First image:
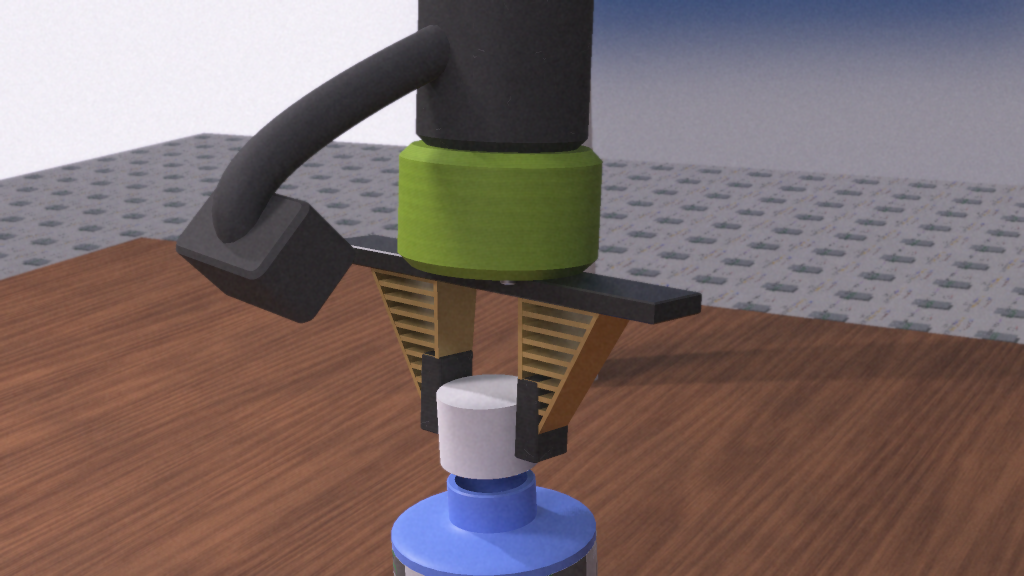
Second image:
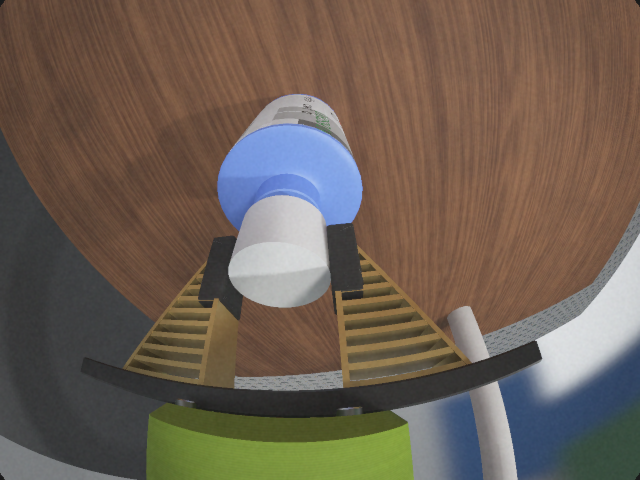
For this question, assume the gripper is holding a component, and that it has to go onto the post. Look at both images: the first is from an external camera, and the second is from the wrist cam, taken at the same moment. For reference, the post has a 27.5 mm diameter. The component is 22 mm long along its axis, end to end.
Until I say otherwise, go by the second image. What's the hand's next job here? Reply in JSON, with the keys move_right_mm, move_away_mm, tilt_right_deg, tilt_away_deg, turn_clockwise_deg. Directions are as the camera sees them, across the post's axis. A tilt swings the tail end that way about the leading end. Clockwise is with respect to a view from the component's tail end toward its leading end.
{"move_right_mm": 0.0, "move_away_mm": 0.0, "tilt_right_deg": 0, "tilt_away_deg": 0, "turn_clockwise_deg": 0}
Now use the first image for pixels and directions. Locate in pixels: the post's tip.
[491, 477]
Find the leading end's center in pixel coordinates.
[490, 459]
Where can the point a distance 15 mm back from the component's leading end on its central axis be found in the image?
[487, 413]
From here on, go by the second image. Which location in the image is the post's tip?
[285, 220]
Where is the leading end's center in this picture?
[284, 231]
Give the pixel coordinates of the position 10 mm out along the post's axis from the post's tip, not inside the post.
[283, 238]
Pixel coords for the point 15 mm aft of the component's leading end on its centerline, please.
[280, 261]
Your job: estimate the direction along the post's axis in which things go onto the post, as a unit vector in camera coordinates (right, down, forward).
[-0.03, -0.67, 0.74]
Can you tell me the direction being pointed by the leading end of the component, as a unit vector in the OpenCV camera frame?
[-0.03, -0.67, 0.74]
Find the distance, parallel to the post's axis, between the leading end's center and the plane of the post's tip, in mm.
6.0 mm
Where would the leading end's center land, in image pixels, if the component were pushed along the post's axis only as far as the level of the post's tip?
[285, 220]
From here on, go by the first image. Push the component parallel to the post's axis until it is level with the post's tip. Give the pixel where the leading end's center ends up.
[491, 477]
